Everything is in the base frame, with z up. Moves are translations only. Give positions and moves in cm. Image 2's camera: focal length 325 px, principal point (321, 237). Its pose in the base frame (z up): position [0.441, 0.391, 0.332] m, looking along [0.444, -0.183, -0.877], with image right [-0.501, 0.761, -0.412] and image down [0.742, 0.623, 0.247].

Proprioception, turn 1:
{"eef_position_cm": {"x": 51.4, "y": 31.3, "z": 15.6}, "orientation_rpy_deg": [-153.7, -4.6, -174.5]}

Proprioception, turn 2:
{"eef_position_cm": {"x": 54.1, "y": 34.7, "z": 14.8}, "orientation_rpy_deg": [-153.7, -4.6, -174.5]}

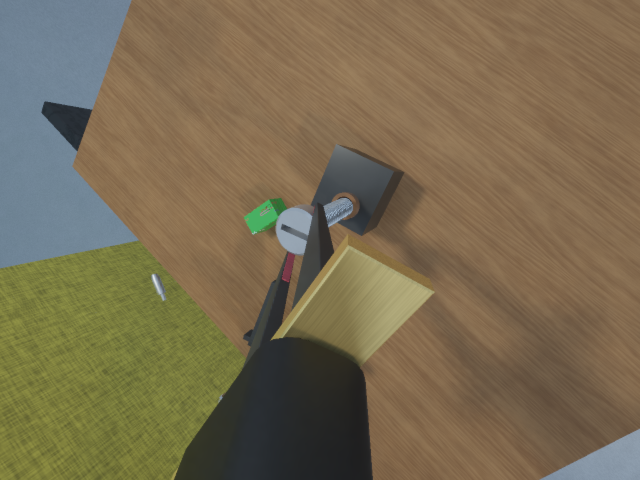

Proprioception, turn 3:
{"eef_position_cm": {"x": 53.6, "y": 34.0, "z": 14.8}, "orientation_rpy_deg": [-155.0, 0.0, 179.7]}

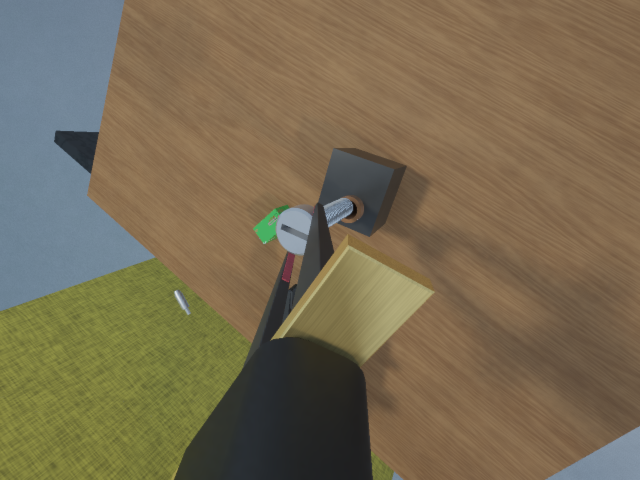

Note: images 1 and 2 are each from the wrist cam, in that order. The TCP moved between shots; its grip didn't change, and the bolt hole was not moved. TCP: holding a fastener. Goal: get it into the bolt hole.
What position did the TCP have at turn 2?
{"x": 54.1, "y": 34.7, "z": 14.8}
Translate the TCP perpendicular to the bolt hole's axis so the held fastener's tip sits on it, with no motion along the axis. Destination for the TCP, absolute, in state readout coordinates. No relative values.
{"x": 53.9, "y": 34.2, "z": 14.8}
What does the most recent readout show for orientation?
[-155.0, 0.0, 179.7]
